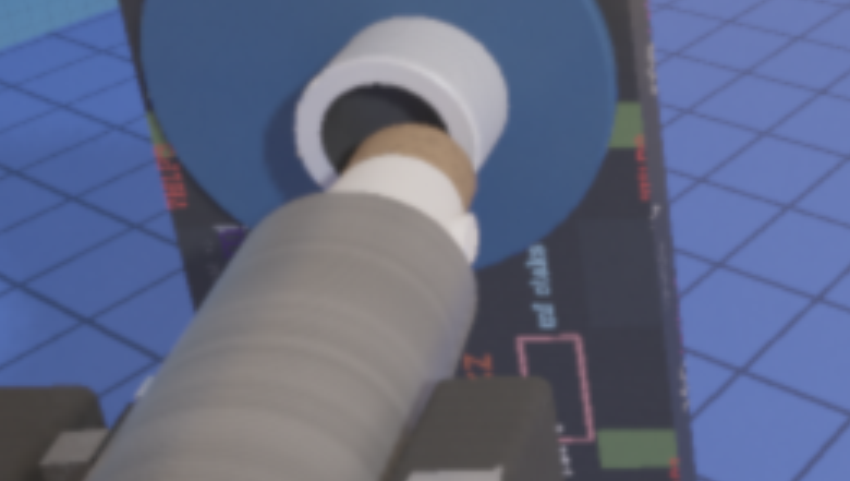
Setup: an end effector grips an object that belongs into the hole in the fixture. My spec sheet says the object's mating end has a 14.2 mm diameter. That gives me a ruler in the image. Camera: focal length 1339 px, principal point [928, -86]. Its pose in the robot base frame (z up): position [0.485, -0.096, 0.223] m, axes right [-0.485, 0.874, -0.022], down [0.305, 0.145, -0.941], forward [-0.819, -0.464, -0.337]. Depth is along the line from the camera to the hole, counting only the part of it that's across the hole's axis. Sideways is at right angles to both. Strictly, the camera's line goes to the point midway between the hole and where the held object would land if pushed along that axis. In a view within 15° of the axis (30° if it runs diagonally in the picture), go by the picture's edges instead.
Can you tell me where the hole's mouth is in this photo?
[386, 141]
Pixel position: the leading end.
[415, 175]
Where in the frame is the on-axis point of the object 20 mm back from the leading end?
[364, 276]
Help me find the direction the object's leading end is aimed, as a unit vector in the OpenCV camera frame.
[-0.10, -0.34, 0.94]
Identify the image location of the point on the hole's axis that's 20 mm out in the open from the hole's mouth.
[313, 237]
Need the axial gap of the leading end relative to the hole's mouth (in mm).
1.3
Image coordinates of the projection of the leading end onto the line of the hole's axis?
[381, 147]
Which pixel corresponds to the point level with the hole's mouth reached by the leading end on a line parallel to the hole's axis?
[419, 169]
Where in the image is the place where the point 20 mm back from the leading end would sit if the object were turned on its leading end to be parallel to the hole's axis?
[345, 275]
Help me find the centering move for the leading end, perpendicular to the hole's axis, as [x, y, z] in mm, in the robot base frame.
[1.6, -2.9, 3.8]
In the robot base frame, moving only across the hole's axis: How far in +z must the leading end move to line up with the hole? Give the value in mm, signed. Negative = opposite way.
3.8
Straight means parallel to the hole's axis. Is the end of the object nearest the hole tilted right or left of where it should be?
left
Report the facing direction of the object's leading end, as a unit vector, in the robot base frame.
[-0.82, -0.57, 0.01]
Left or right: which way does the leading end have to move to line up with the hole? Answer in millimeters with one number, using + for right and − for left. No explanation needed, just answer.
-5.0
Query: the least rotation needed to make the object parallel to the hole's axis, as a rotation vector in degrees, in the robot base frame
[0, 0, -5]
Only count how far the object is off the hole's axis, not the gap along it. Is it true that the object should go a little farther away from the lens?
No
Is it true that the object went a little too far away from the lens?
Yes
